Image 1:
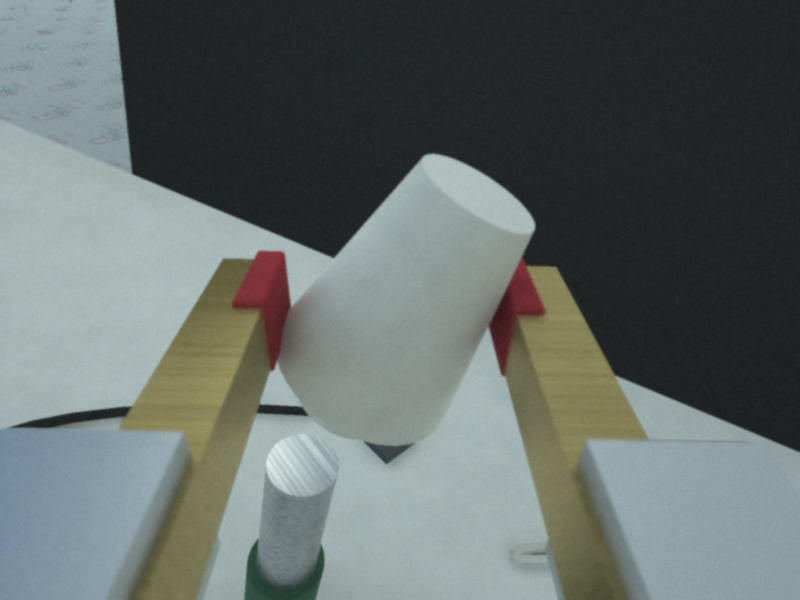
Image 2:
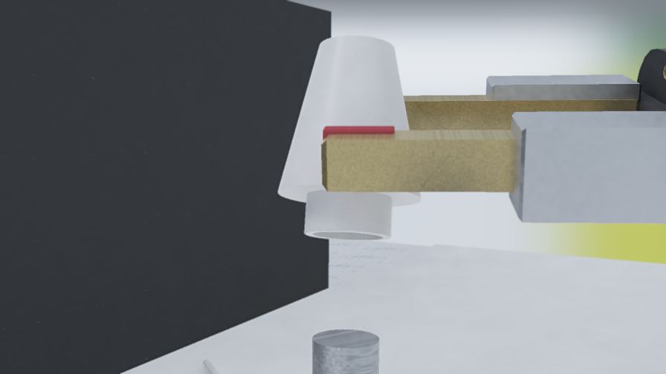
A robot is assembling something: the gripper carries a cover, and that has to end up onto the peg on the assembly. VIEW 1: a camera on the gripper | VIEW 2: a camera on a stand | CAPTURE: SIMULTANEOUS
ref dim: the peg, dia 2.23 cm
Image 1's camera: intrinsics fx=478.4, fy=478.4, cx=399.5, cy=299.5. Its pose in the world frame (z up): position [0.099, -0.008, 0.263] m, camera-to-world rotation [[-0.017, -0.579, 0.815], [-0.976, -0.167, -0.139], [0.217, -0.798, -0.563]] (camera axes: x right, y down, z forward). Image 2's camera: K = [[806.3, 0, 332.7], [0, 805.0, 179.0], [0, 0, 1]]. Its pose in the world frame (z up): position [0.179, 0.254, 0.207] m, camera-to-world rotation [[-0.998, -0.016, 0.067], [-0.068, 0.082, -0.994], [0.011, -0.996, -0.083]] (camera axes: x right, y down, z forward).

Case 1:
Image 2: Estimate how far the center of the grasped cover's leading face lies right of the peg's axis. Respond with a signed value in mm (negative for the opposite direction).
0
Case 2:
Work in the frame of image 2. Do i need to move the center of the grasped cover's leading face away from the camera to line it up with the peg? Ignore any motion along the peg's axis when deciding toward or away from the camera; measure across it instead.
no
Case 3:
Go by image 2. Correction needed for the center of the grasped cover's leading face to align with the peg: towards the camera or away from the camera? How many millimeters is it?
towards, 8 mm
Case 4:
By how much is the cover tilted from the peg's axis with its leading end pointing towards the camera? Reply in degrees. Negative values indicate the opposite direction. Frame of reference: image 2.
+15
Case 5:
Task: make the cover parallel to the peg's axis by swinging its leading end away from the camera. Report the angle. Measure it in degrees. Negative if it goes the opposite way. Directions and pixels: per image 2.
+15
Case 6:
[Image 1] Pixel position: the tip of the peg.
(303, 463)
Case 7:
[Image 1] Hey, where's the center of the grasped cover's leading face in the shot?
(346, 393)
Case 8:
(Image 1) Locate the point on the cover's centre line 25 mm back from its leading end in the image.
(387, 331)
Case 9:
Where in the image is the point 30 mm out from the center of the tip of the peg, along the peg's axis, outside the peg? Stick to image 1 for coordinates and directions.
(314, 397)
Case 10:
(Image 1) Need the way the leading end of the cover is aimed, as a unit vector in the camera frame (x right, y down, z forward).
[-0.46, 0.71, 0.53]
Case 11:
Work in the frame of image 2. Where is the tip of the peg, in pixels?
(345, 338)
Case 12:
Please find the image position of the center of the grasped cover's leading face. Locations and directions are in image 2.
(347, 236)
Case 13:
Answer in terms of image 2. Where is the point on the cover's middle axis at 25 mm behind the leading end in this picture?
(351, 163)
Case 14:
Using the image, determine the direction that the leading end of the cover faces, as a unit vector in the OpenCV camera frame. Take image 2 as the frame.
[-0.05, 0.98, -0.17]
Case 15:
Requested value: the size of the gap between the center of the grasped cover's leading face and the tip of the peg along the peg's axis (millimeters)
33 mm
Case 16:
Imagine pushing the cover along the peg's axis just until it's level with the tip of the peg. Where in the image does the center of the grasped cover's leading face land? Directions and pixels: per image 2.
(346, 331)
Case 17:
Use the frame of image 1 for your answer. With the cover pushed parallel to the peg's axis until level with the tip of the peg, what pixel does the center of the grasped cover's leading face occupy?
(330, 466)
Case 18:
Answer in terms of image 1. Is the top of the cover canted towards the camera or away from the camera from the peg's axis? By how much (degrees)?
towards, 1°
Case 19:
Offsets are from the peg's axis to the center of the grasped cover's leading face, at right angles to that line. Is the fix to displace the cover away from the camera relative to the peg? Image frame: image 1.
No
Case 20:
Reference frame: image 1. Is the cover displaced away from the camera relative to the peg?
Yes
